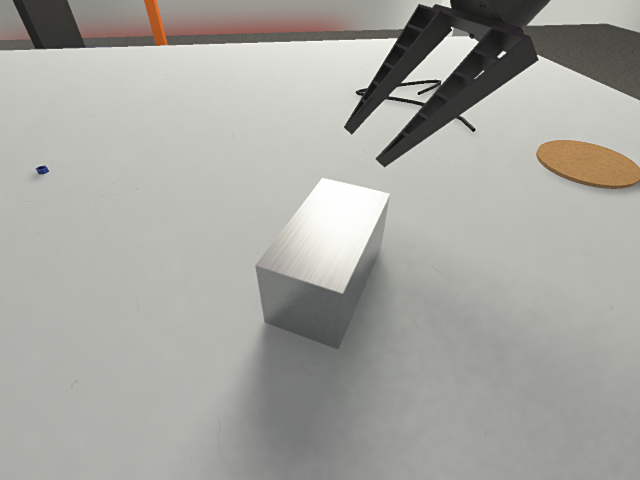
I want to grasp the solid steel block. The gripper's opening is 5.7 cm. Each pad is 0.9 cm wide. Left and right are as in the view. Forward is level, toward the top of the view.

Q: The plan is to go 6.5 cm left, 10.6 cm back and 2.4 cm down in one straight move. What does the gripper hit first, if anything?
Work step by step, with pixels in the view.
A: Path of the gripper's tip: (362, 146) to (278, 250)
Height above the table: 5.5 cm to 3.2 cm
After 3.4 cm, a finger hits the solid steel block at (358, 189).
Answer: The solid steel block
